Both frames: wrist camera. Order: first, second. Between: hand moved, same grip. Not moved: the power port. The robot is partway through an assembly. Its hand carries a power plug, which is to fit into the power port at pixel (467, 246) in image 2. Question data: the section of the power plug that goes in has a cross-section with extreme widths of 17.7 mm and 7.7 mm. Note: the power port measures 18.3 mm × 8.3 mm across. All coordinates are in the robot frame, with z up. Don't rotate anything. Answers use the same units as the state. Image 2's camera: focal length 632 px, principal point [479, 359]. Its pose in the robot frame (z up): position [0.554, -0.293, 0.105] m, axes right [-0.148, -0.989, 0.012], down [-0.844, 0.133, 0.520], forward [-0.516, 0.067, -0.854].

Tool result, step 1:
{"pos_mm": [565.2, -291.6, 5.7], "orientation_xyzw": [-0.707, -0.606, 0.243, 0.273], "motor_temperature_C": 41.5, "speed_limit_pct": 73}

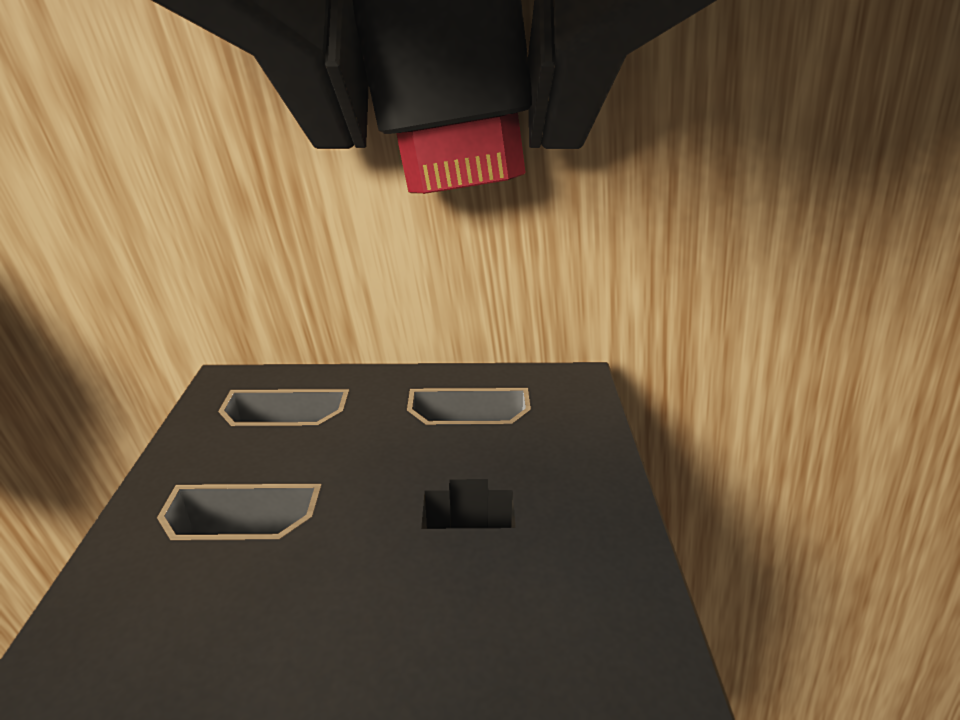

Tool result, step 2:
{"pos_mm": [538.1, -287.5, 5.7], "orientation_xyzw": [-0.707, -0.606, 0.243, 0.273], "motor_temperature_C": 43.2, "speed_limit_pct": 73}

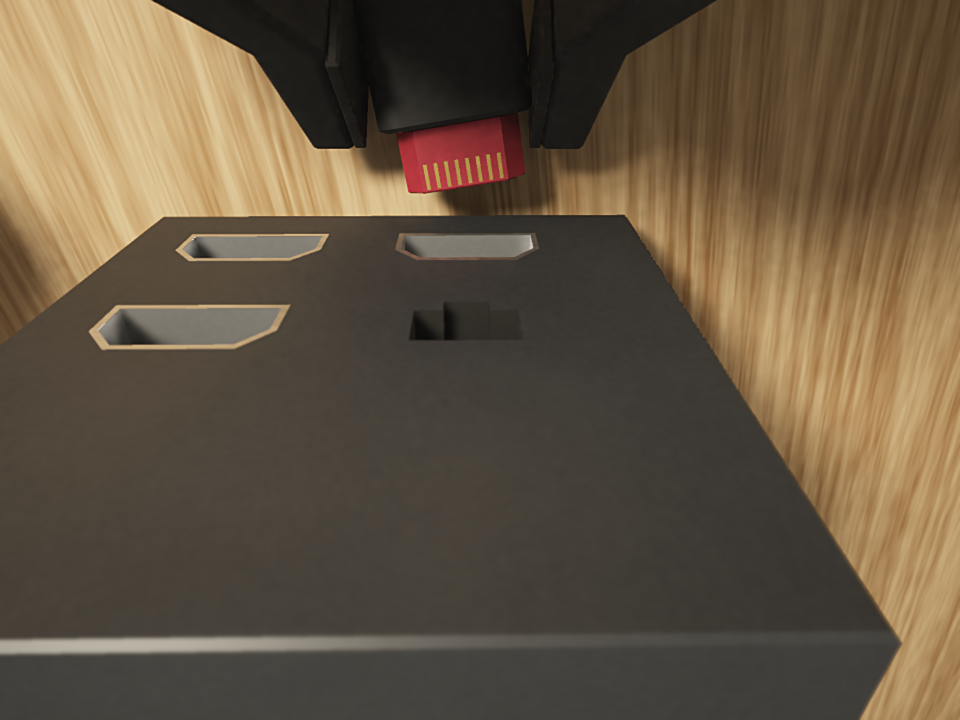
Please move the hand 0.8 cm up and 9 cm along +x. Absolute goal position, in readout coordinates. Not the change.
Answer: [628.1, -287.5, 13.7]
